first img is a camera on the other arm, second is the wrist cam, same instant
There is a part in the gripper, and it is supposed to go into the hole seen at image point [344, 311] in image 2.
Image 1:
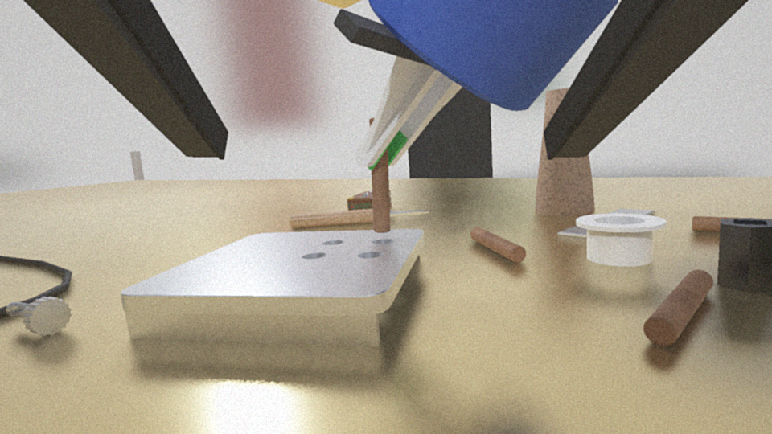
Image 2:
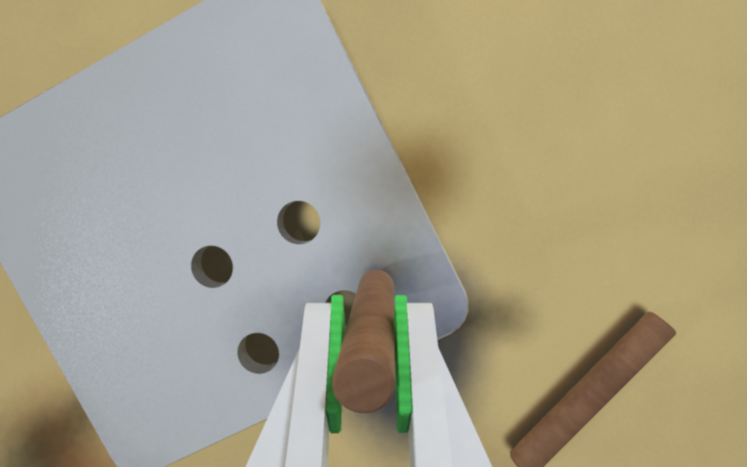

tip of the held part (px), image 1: (382, 231)
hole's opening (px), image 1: (383, 241)
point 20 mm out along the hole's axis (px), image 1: (380, 200)
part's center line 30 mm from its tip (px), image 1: (380, 172)
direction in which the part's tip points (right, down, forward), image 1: [0.03, 0.99, 0.16]
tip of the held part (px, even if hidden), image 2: (376, 286)
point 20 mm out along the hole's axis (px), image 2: (333, 335)
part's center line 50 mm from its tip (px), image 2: (365, 366)
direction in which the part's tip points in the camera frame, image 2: [0.04, -0.14, 0.99]
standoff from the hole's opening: 2.7 mm
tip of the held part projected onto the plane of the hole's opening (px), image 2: (377, 284)
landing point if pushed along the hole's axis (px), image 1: (382, 236)

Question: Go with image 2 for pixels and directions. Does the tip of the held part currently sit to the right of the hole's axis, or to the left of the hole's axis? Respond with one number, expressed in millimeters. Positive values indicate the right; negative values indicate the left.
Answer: 8.3

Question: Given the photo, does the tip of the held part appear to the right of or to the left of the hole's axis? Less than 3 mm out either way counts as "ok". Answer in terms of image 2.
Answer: right

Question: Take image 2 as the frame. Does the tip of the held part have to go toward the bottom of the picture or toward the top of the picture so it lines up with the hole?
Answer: down

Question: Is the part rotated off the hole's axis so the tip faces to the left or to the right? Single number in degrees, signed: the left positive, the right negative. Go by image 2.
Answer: 1

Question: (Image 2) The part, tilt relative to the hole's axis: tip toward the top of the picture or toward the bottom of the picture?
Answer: up

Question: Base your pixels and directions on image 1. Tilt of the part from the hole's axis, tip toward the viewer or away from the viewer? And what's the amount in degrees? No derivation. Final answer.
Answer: 0 degrees
